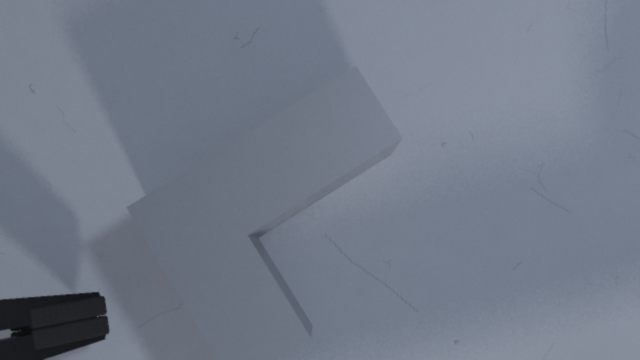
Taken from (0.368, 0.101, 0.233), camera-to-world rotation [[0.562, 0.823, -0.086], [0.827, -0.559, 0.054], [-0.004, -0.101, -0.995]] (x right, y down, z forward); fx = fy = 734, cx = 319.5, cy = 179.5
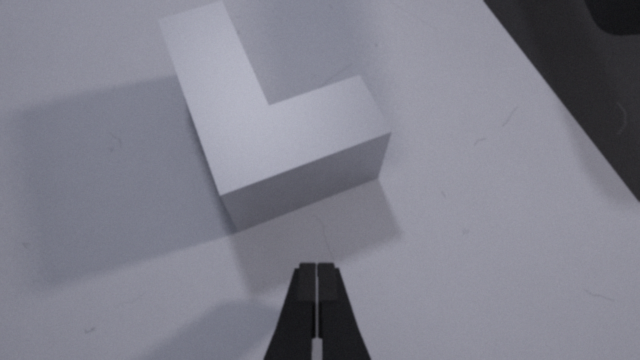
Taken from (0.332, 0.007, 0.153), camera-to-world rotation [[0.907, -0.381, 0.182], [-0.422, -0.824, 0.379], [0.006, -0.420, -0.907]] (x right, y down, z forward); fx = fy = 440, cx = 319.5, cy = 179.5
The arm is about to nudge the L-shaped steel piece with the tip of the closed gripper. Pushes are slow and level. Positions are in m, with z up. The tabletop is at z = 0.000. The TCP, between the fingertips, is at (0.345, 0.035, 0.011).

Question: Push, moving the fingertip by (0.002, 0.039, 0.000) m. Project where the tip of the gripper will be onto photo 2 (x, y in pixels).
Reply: (277, 176)

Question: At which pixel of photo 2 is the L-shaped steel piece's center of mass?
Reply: (259, 124)

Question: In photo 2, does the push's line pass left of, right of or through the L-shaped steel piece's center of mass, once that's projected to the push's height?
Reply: Through it

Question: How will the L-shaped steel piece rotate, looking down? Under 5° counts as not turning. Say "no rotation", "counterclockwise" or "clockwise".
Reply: no rotation

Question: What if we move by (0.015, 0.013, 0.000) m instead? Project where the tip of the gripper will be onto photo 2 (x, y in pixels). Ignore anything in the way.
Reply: (340, 225)
